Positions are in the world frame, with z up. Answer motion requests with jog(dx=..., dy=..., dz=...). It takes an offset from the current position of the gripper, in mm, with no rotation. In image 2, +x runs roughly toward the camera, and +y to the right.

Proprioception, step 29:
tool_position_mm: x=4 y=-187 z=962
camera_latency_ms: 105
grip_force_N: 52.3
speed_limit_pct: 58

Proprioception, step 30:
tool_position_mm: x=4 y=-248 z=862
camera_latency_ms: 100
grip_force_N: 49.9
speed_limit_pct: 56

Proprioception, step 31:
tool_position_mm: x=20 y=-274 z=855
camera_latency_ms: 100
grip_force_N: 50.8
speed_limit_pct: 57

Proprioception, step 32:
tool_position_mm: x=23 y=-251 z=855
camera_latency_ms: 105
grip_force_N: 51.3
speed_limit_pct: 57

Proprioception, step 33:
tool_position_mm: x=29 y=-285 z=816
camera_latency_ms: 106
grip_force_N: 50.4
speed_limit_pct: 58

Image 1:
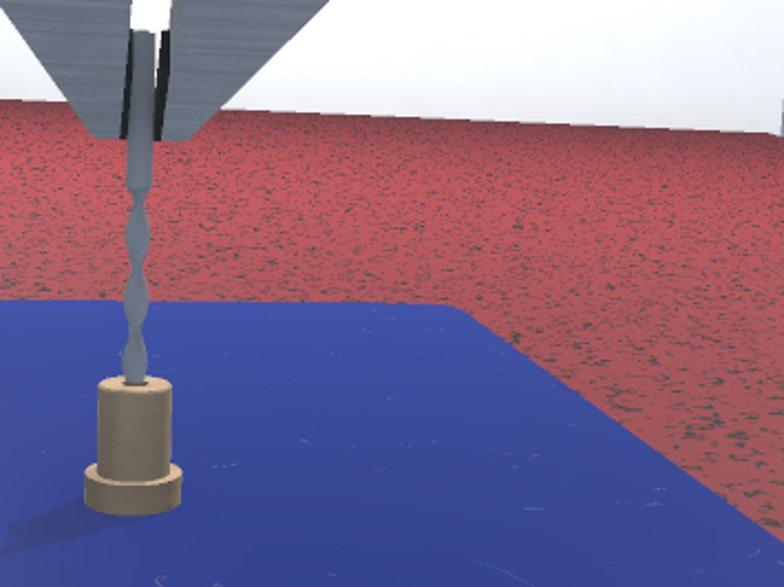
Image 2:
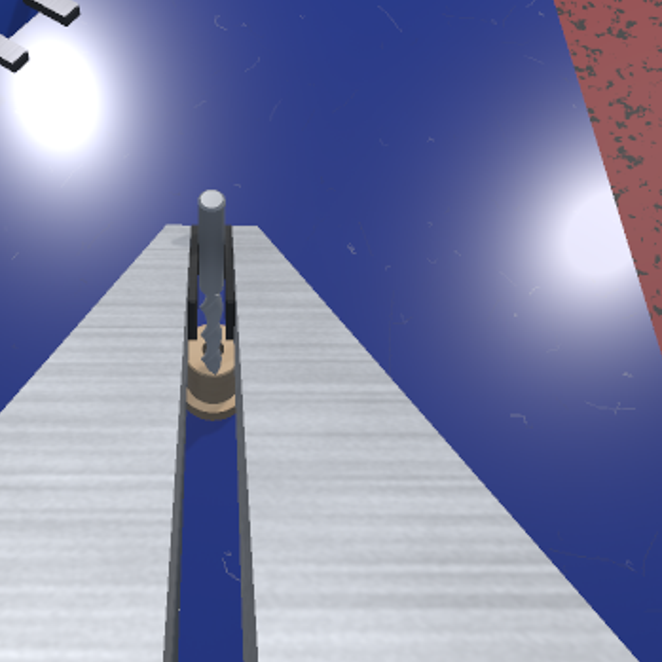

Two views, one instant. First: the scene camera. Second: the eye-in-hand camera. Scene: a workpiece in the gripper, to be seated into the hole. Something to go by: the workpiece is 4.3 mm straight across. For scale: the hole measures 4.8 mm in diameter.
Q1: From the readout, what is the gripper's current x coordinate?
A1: 29 mm
